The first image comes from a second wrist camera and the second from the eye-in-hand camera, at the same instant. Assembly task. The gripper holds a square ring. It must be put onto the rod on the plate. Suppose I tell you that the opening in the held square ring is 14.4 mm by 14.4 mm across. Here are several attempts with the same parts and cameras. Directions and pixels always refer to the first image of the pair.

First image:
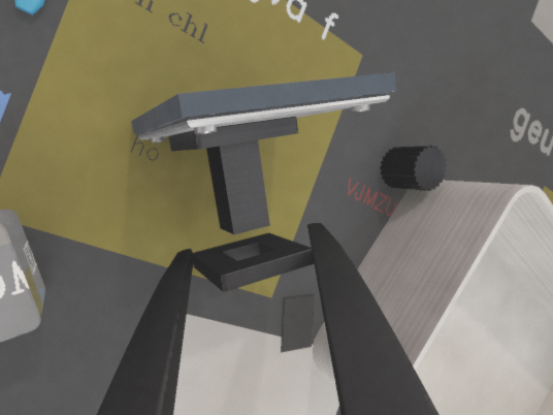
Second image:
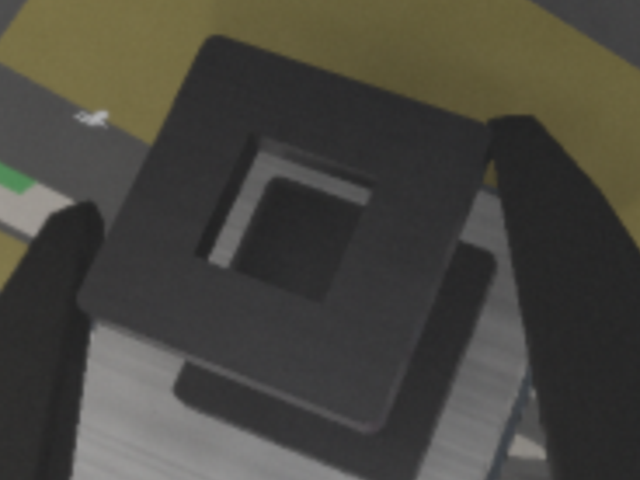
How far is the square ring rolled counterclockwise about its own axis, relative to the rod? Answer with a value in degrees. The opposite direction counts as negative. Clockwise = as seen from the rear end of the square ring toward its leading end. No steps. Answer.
0

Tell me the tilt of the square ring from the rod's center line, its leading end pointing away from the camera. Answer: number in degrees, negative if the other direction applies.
0

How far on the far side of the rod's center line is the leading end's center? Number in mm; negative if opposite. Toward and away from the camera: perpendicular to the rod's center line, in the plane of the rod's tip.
-0.3

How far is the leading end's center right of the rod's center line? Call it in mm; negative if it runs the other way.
0.1

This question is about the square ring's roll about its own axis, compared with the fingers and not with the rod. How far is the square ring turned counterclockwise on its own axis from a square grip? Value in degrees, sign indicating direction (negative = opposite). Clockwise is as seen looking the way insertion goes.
-31

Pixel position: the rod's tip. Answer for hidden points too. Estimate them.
[244, 227]

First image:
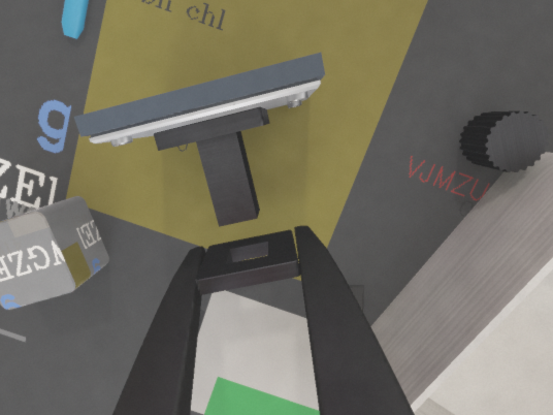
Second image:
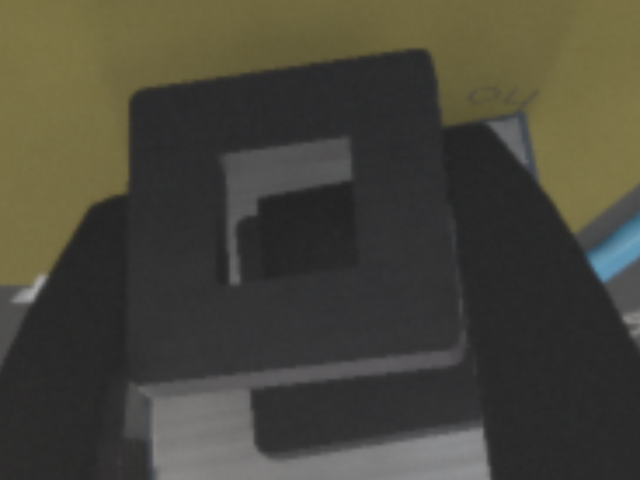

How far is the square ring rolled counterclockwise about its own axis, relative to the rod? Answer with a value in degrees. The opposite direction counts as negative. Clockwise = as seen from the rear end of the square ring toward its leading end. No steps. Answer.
-3

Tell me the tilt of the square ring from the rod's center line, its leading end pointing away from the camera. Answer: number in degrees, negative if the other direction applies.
-2

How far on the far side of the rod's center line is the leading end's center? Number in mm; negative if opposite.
-2.9

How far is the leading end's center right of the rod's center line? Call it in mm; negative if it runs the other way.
-0.3

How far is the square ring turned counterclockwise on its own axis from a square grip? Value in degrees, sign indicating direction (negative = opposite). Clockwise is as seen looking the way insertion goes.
-3

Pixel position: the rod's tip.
[240, 218]

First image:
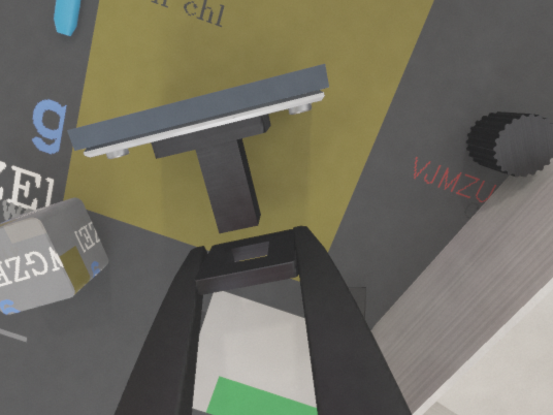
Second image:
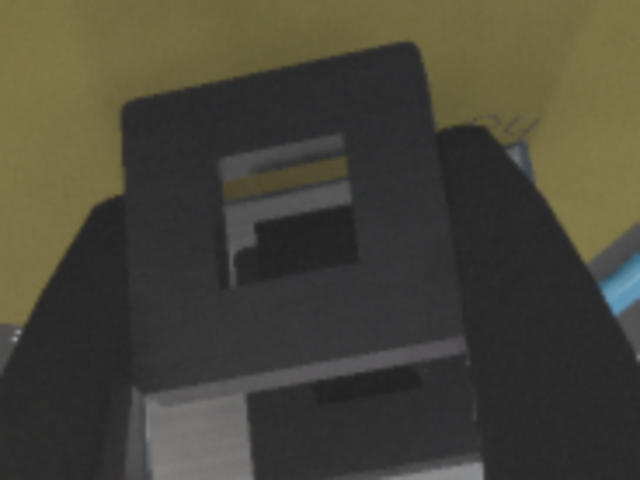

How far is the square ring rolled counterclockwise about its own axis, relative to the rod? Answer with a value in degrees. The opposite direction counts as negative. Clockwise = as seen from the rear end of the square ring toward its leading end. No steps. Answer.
0

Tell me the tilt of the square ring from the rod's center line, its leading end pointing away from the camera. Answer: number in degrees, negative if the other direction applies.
0

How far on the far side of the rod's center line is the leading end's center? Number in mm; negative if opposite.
0.0

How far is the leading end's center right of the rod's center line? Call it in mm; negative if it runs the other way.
0.0

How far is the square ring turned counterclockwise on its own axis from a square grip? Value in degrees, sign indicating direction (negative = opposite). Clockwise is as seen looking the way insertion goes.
0

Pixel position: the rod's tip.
[240, 223]

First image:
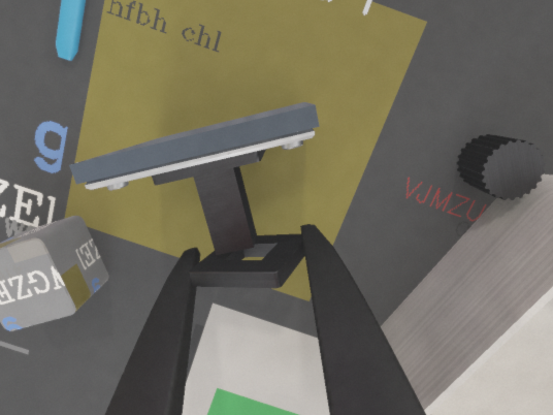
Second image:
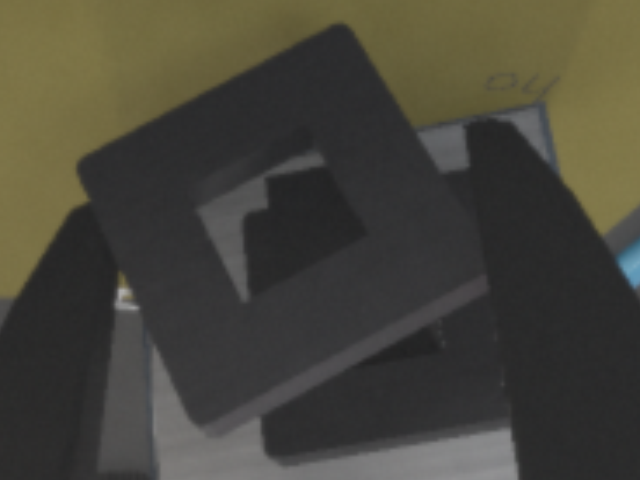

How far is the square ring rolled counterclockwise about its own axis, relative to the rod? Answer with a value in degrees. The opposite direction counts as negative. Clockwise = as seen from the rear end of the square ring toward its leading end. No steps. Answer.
20

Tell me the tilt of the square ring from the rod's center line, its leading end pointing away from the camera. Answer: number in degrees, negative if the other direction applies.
-1

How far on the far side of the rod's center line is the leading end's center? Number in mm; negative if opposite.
-2.4

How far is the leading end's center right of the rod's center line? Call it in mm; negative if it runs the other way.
4.0

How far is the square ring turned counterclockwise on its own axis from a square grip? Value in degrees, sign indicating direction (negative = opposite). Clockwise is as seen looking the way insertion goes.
20

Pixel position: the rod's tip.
[237, 244]

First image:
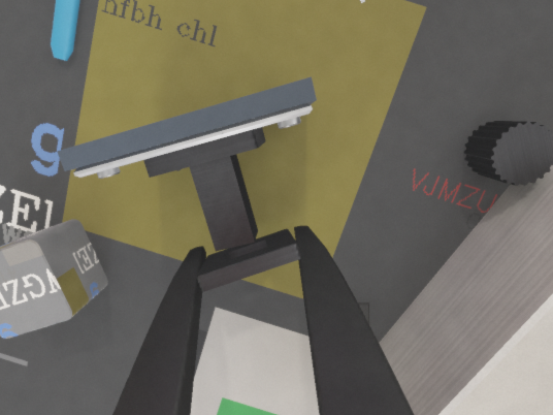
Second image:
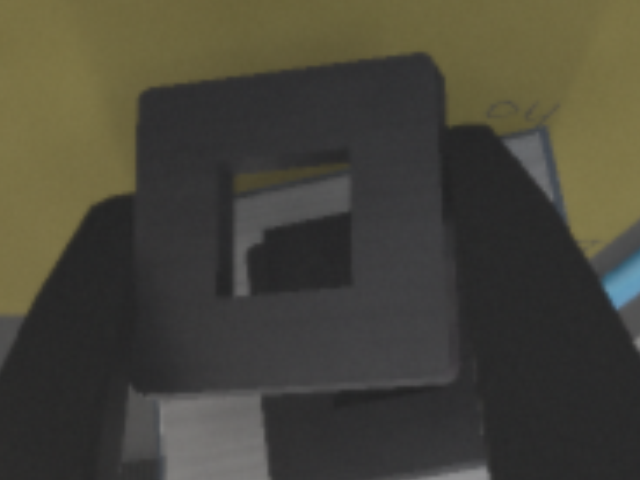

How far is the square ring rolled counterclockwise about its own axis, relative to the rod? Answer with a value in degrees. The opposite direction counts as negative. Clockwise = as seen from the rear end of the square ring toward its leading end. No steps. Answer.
-8

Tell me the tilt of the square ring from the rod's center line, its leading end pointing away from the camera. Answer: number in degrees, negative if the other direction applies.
6

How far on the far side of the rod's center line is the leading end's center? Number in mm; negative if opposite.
2.9

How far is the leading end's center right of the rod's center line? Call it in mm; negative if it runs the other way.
2.1

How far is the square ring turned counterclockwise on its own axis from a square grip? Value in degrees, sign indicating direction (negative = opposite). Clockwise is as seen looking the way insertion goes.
-7

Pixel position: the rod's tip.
[237, 240]

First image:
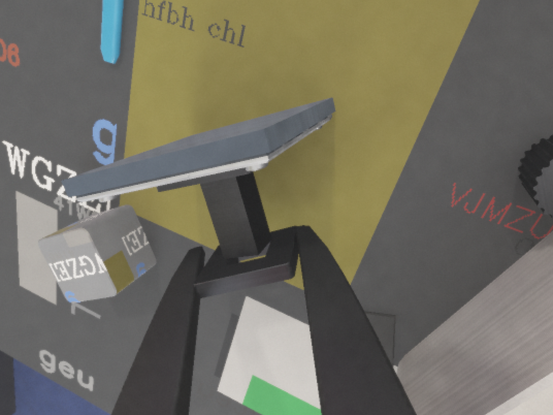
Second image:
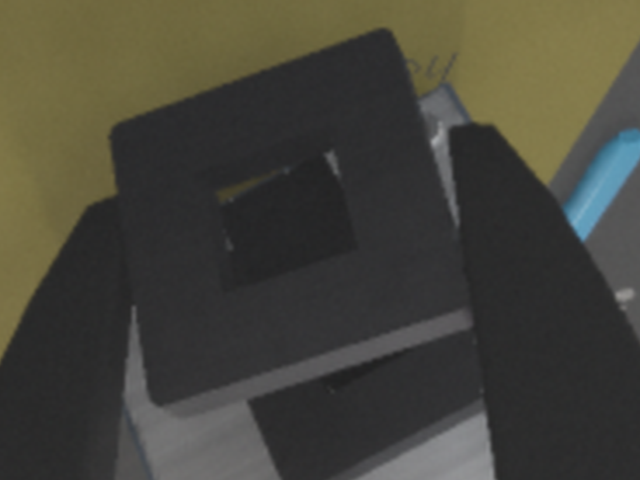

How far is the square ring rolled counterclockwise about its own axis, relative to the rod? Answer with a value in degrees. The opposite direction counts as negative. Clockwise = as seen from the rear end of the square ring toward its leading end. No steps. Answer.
-12

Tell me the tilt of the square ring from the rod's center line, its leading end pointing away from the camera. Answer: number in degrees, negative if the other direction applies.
0

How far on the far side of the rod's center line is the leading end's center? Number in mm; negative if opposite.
-0.4

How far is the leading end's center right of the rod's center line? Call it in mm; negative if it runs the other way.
-0.3

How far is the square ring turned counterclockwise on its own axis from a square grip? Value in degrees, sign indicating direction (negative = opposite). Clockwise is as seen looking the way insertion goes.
6

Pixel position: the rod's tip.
[248, 248]
